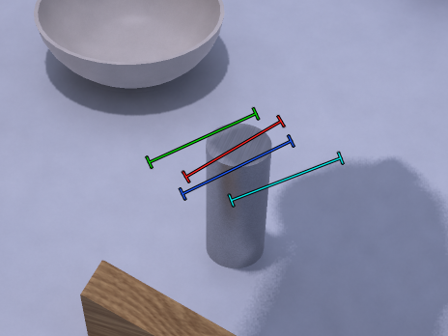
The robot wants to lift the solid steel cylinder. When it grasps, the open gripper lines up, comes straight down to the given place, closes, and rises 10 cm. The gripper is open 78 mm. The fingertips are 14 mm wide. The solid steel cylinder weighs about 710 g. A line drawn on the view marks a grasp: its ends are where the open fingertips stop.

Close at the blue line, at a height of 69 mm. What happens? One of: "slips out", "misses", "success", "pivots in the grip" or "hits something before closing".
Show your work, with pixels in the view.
Open fingertips: [182, 193] and [291, 141]
Way in: clear.
The fingers overlap it by 17 mm from their tips.
Width at the pads: 36 mm
Once gripped, the pads press on it head-on.
Weight: about 710 g
Center of mass: [236, 198], 0 mm horizontally from the middle of where it's gripped
The pads can hold that.
Answer: success
